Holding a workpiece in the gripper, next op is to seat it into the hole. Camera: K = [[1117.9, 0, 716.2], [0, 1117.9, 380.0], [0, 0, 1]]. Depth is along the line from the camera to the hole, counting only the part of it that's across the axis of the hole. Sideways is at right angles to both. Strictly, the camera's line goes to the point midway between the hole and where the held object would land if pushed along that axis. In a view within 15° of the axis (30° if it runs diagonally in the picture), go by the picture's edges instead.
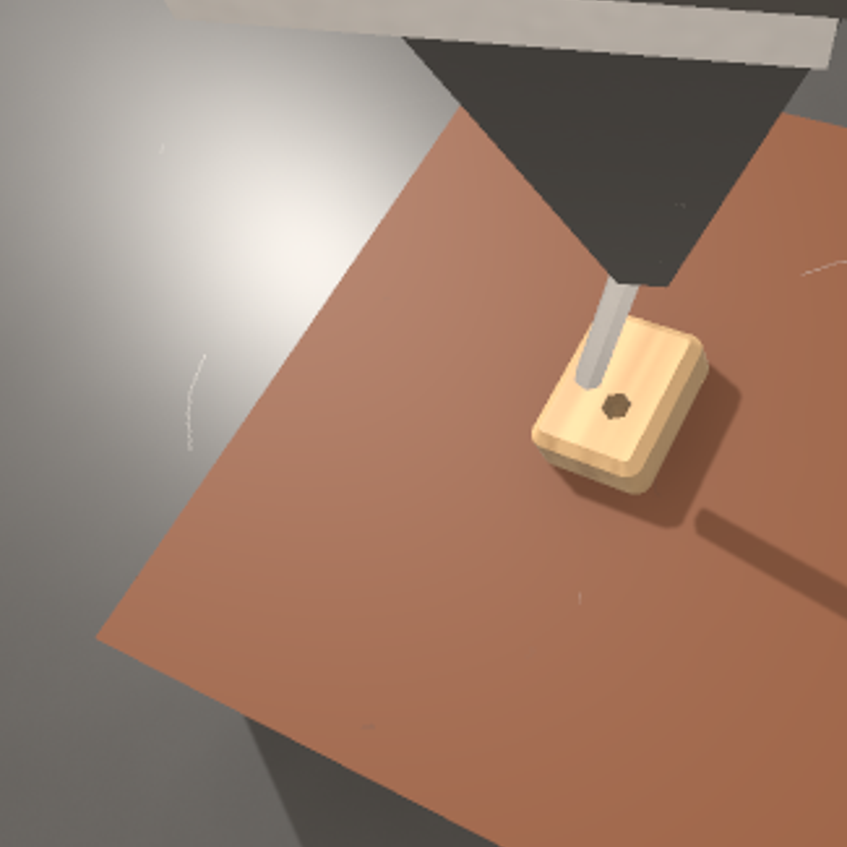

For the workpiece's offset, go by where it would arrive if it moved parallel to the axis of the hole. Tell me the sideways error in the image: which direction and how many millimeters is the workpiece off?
Left, 2.0 mm
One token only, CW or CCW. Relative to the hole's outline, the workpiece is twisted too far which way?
CCW
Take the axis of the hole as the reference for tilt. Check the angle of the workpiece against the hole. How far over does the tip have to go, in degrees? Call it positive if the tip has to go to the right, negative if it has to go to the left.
+25°
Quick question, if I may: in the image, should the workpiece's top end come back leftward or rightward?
It should come back 25° leftward.
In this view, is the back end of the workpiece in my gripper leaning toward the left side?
No
